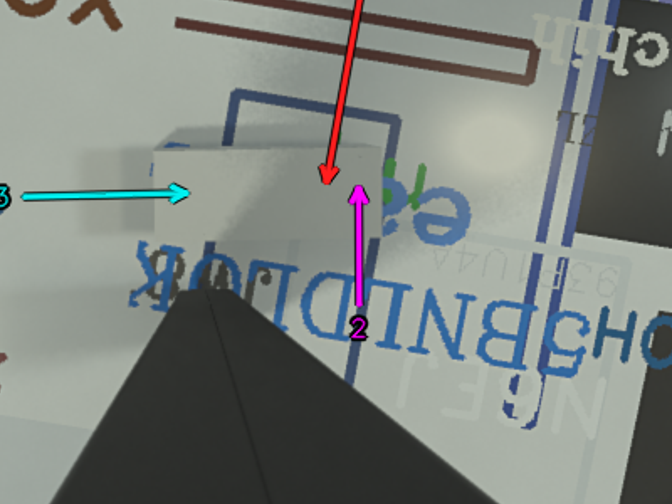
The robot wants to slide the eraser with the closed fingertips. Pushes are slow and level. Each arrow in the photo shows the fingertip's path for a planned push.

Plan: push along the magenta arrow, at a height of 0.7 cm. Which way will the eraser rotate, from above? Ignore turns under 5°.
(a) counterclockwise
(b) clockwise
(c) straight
a
